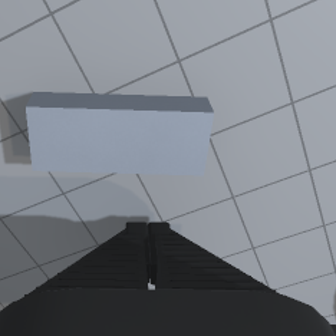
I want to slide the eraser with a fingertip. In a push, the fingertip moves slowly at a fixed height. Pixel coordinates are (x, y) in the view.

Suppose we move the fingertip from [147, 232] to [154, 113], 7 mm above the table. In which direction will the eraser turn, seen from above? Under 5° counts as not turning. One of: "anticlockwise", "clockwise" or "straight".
anticlockwise

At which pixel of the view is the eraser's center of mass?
[119, 134]

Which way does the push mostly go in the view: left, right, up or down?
up
